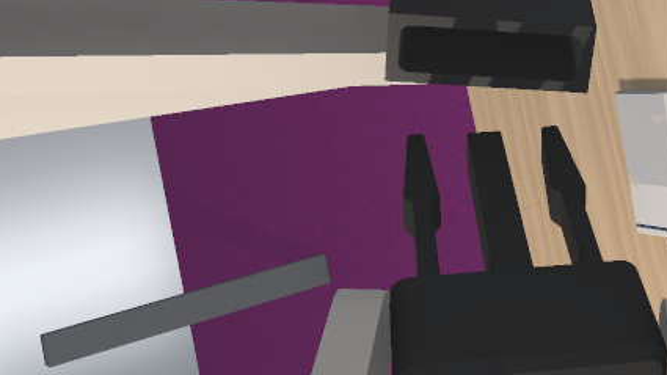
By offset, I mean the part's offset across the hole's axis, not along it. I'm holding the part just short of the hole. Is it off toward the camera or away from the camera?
It's off away from the camera.
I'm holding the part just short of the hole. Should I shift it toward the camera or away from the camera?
I should shift it toward the camera.
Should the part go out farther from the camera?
No
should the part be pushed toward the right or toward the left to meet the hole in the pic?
toward the right
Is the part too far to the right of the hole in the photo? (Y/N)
N
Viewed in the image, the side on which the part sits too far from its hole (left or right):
Left
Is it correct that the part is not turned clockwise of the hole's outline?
Yes
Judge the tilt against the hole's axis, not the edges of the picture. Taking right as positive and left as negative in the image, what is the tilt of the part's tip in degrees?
-5°
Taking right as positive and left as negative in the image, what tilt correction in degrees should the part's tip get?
5°
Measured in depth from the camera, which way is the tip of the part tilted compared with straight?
Away from the camera
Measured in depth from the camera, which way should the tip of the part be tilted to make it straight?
Toward the camera
